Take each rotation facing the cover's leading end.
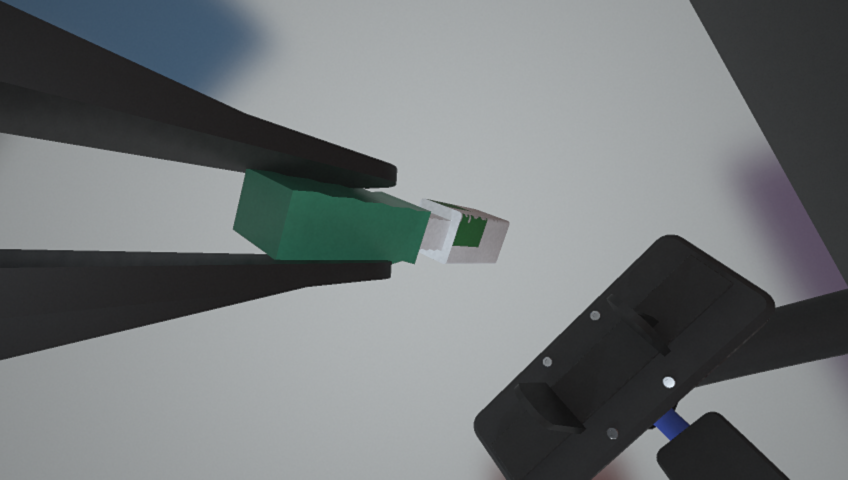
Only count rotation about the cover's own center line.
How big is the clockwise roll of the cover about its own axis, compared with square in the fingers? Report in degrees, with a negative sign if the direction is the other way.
-17.4
